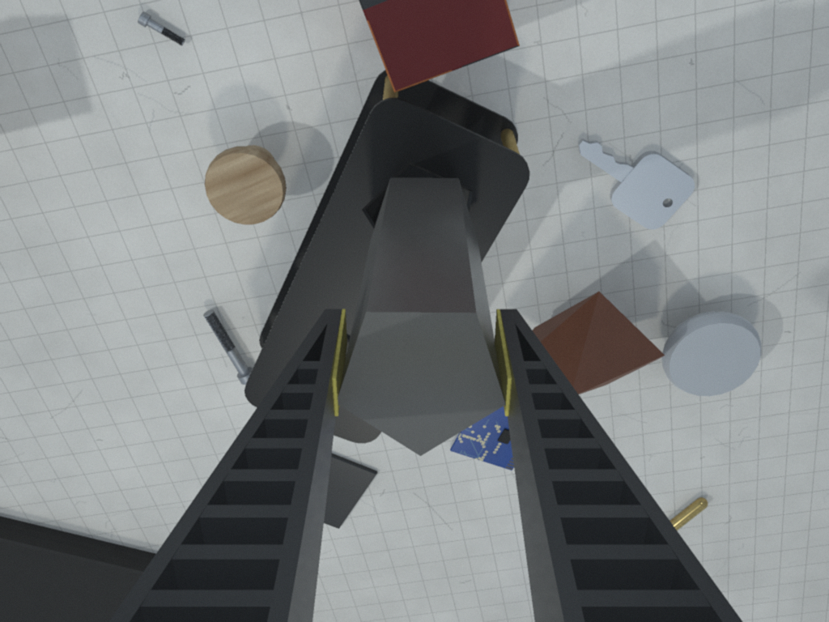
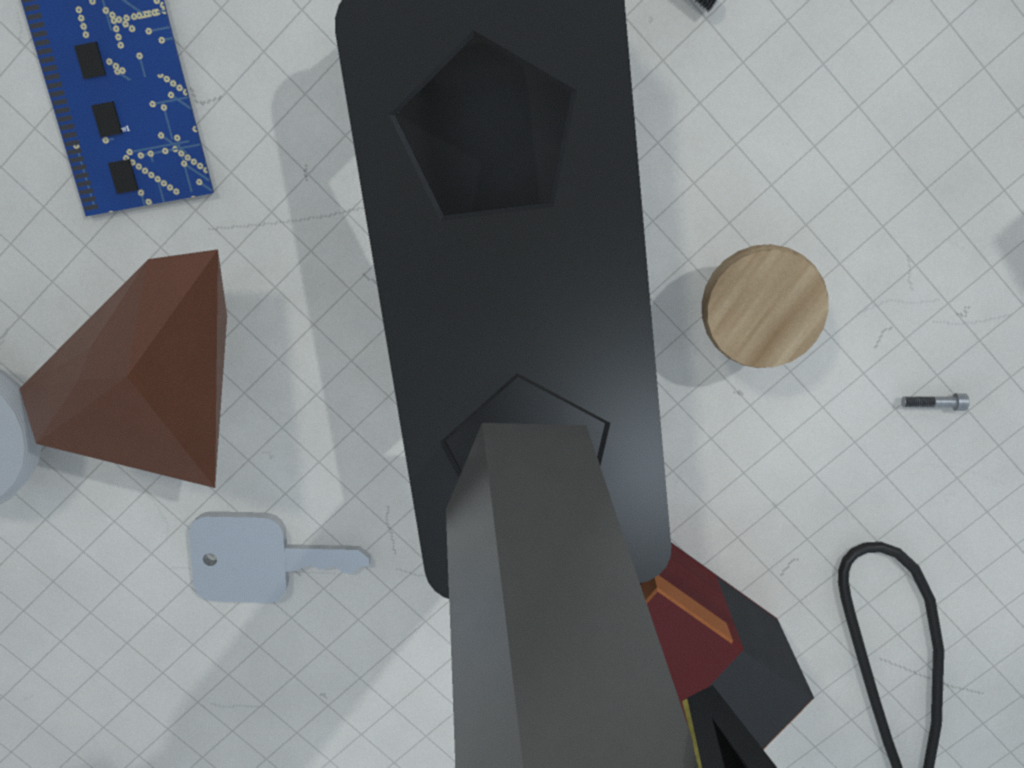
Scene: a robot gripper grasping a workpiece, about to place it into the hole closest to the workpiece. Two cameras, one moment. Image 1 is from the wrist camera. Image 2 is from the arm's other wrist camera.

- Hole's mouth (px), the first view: (420, 216)
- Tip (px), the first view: (424, 222)
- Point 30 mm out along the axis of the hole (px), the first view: (420, 256)
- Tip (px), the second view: (529, 487)
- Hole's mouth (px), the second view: (528, 458)
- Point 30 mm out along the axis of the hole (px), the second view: (528, 512)
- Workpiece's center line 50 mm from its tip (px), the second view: (556, 626)
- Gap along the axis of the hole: 10.3 mm
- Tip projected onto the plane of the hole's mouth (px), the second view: (529, 469)
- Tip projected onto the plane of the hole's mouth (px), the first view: (423, 210)
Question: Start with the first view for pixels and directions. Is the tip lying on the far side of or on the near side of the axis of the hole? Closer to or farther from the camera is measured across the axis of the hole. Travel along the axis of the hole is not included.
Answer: Near side
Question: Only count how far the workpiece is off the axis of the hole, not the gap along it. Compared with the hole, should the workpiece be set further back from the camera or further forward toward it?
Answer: Further back
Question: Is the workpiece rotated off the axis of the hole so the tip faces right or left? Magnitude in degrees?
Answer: Right, 1°
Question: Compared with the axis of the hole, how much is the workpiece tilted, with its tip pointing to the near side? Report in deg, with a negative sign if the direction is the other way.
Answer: -8
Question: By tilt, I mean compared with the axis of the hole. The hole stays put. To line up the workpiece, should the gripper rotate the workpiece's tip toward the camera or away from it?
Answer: Rotate the tip 8° toward the camera.
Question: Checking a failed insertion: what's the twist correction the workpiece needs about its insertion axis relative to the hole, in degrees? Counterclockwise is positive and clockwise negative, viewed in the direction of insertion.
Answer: -26°
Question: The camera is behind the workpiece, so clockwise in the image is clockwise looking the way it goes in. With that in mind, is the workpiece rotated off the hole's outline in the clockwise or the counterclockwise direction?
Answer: It's rotated off in the counterclockwise direction.
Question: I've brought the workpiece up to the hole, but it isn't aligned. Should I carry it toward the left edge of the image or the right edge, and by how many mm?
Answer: The left edge, 1.3 mm
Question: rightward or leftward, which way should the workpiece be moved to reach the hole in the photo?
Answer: leftward
